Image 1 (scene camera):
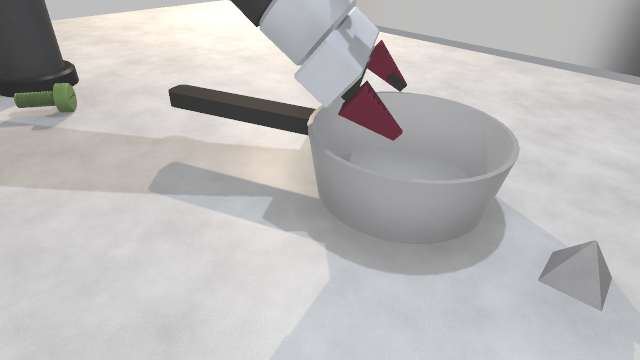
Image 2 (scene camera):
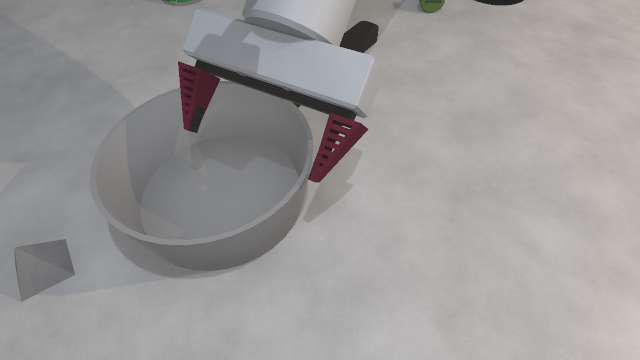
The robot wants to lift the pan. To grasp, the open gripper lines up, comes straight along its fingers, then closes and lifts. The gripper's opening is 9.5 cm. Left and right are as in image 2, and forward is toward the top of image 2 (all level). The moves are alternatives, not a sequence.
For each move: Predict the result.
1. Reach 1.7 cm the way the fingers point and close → It swings in the fingers, since they grip too far from its center of mass.
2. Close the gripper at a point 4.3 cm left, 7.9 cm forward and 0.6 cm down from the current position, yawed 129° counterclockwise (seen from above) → It swings in the fingers, since they grip too far from its center of mass.
